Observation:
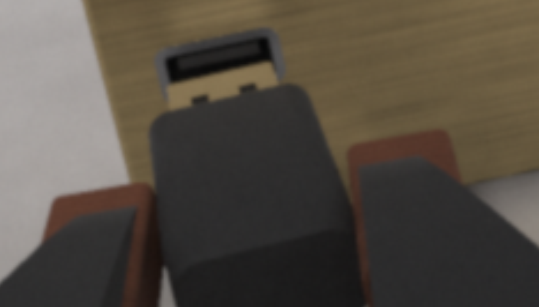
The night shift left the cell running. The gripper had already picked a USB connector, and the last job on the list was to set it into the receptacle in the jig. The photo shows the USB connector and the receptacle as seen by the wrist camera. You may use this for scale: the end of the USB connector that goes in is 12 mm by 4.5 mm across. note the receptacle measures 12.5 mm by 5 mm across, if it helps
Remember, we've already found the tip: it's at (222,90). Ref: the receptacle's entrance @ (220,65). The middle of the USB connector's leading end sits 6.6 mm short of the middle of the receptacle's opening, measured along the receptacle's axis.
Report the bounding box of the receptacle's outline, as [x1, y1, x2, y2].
[163, 35, 276, 95]
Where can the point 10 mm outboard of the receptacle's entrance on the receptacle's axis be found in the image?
(222,103)
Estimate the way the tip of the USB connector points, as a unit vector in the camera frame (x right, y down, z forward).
[-0.16, -0.30, 0.94]
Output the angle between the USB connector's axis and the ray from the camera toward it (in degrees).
25
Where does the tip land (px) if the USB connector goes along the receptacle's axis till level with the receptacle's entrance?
(221,66)
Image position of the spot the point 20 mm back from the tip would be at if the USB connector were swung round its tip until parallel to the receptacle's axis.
(227,177)
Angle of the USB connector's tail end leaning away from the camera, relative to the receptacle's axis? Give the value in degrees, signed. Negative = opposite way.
-1
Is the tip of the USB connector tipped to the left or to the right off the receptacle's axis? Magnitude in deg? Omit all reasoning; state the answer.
5 degrees left
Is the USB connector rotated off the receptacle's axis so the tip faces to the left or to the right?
Left
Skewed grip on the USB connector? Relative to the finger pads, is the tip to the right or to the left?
Left
